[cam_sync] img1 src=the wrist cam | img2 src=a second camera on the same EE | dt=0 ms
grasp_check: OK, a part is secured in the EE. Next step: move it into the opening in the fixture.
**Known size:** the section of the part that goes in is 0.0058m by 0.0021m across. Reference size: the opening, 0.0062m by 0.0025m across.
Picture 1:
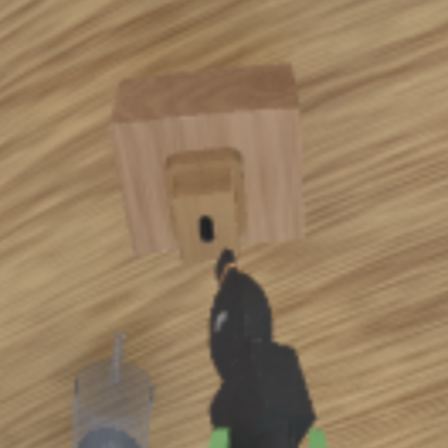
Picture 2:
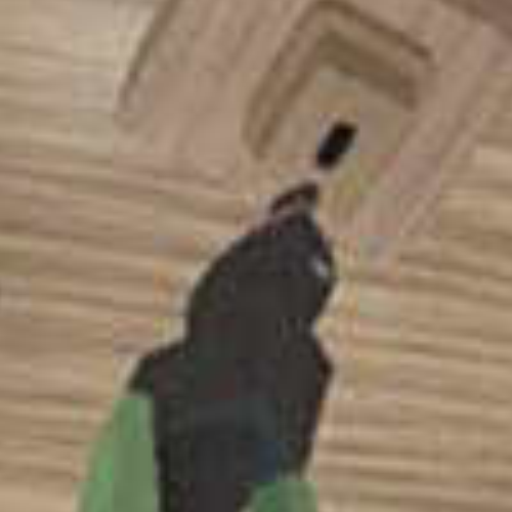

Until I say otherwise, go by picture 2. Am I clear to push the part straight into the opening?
No. Tilt the part's tail end 6.8° right, pivoting on its tip. Twist it 29.7° counterclockwise, as seen from its tail end. Move the part 3.6 mm right. Then push it straight in.
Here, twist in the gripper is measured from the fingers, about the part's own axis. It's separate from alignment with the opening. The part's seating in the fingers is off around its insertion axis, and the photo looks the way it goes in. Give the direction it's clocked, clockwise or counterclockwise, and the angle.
clockwise, 29.3°
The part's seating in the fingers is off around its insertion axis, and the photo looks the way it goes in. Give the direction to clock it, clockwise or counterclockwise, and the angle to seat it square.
counterclockwise, 29.3°
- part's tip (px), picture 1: [223, 257]
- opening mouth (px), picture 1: [206, 229]
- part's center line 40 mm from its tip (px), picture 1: [257, 407]
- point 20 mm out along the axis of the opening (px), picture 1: [206, 292]
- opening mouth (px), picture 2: [335, 145]
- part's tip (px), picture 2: [297, 192]
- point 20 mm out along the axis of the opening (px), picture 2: [330, 235]
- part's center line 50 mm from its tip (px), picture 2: [196, 470]
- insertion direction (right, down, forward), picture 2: [0.11, -0.60, 0.79]
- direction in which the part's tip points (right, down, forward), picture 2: [0.23, -0.57, 0.79]
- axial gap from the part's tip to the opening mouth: 12.0 mm
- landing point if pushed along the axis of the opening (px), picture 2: [302, 141]
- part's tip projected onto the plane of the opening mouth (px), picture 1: [222, 222]
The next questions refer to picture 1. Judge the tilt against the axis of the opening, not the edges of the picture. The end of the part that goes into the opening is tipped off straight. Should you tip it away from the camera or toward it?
toward
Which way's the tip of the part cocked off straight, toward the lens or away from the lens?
Away
